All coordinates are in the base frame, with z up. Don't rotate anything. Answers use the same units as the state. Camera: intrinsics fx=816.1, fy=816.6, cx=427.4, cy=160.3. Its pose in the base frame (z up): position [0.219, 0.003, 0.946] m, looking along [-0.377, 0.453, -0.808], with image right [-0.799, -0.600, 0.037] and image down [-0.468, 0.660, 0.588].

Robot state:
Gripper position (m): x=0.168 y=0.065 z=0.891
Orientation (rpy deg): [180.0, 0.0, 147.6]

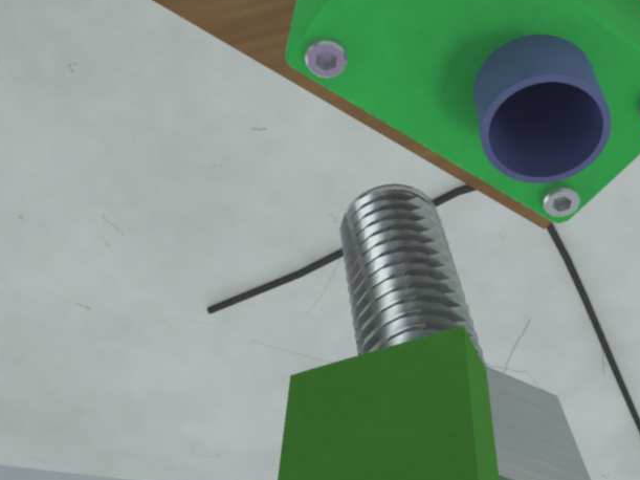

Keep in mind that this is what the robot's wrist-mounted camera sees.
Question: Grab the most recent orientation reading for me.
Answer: [180.0, 0.0, 147.6]
